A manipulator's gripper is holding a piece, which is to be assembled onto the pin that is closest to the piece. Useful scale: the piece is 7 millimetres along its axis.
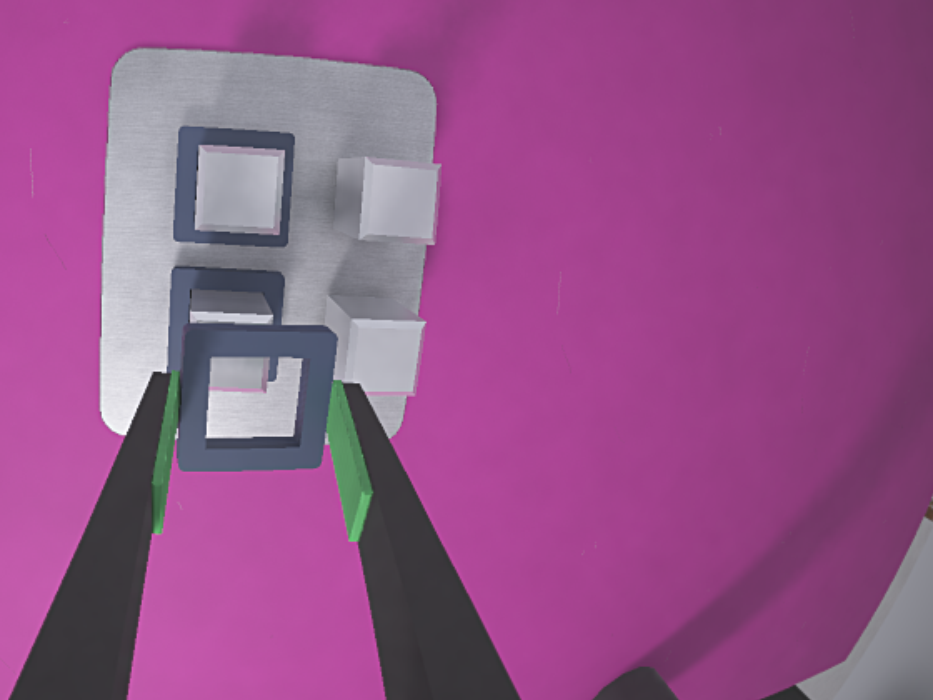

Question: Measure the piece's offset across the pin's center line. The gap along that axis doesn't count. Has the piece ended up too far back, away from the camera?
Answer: Yes
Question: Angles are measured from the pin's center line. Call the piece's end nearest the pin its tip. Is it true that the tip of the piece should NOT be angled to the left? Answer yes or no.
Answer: yes
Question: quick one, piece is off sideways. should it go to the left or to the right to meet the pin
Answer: to the left
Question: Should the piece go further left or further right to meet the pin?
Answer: left
